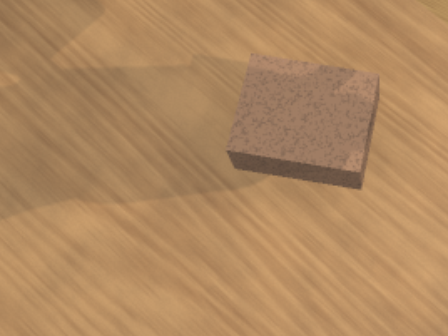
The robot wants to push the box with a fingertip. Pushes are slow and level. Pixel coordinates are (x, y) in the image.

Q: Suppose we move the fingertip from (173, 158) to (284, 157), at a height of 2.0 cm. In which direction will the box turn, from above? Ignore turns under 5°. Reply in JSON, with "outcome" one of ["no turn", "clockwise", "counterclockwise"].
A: {"outcome": "counterclockwise"}
